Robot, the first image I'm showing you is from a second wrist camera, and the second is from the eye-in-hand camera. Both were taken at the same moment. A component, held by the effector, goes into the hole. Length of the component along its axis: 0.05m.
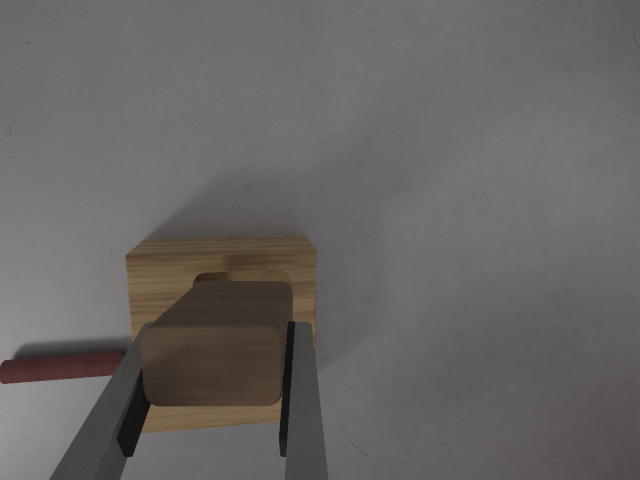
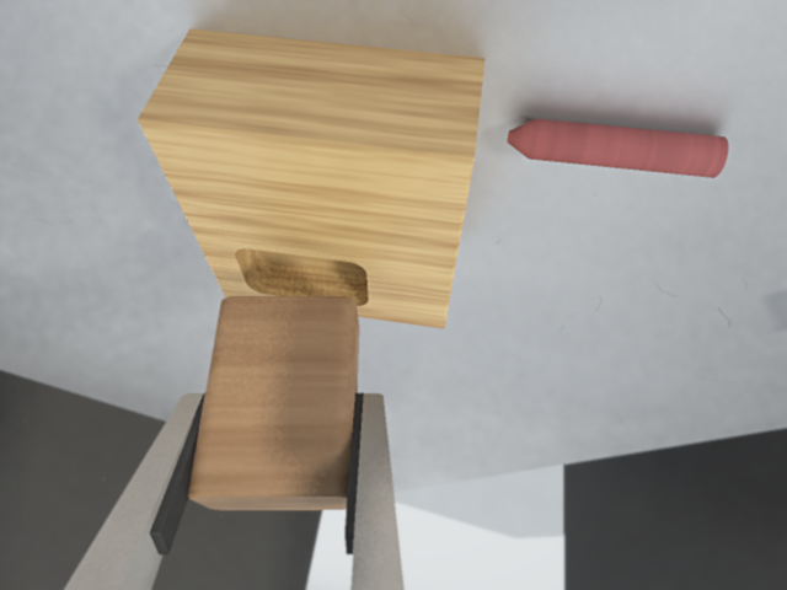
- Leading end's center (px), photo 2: [293, 314]
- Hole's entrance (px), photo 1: [243, 300]
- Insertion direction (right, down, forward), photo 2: [0.15, -0.84, 0.52]

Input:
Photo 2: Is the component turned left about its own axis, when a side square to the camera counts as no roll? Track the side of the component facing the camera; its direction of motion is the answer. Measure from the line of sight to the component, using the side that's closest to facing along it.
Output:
Yes
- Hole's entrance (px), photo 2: [303, 278]
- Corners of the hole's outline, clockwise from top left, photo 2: [231, 246], [366, 264], [369, 308], [249, 291]

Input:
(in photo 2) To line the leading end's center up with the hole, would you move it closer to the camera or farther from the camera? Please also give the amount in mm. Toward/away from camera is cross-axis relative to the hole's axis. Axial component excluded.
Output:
0.3 mm closer
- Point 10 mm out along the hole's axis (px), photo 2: [295, 308]
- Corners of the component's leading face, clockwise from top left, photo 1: [193, 281], [291, 281], [292, 338], [196, 338]
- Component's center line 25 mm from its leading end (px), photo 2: [284, 400]
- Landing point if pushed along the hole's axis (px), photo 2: [303, 279]
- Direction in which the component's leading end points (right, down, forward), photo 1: [0.00, -0.14, 0.99]
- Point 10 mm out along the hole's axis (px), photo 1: [243, 309]

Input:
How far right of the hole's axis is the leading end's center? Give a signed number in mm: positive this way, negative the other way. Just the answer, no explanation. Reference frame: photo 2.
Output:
-0.1
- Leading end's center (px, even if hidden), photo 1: [243, 310]

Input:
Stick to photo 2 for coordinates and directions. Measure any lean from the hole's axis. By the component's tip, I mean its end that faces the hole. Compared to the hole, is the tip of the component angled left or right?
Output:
Left.
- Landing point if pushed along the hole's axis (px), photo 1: [243, 300]
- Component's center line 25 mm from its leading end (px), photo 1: [230, 333]
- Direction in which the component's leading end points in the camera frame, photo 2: [0.00, -0.88, 0.48]

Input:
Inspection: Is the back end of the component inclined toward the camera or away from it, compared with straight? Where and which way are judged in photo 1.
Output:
The back end is inclined 2° toward the camera.

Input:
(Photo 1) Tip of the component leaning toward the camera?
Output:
No
